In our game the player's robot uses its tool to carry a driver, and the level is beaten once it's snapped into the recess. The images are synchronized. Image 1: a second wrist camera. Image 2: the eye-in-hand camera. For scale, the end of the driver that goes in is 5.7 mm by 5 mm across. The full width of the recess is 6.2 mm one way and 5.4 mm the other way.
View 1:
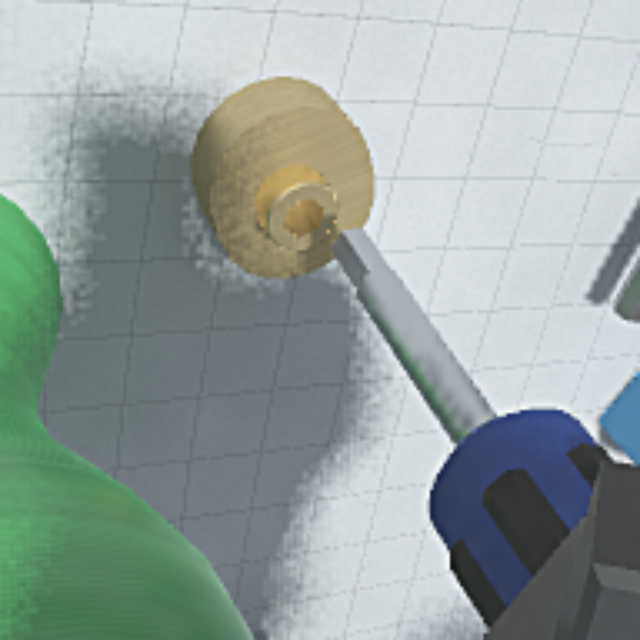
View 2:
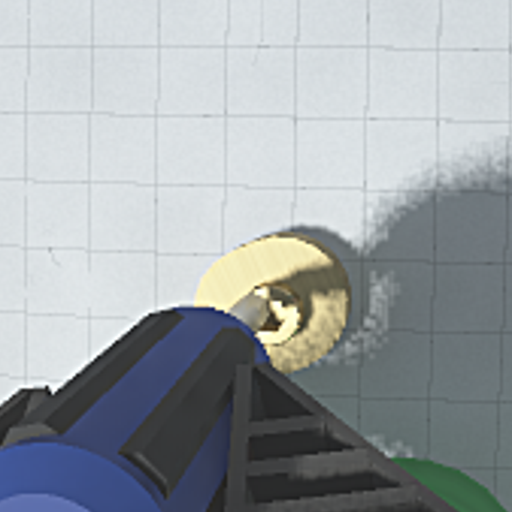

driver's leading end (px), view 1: [350, 244]
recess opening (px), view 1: [303, 218]
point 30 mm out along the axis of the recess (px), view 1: [397, 349]
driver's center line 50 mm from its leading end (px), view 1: [529, 505]
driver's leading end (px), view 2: [253, 308]
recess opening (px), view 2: [269, 316]
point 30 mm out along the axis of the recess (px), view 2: [238, 350]
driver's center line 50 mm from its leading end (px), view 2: [190, 389]
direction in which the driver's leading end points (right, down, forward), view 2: [0.12, -0.06, 0.99]
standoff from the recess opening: 8.9 mm
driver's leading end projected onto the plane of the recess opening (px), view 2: [261, 299]
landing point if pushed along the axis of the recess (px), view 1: [324, 209]

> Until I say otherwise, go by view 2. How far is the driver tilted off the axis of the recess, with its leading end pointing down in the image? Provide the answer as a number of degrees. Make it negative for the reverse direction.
-2

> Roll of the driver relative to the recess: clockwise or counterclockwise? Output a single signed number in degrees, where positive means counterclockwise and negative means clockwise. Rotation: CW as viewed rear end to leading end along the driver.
-17

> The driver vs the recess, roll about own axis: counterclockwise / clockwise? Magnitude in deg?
clockwise, 17°

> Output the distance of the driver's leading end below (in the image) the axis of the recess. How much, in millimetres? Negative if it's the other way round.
-2.8

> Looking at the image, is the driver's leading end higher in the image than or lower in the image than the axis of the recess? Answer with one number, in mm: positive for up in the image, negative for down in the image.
2.8
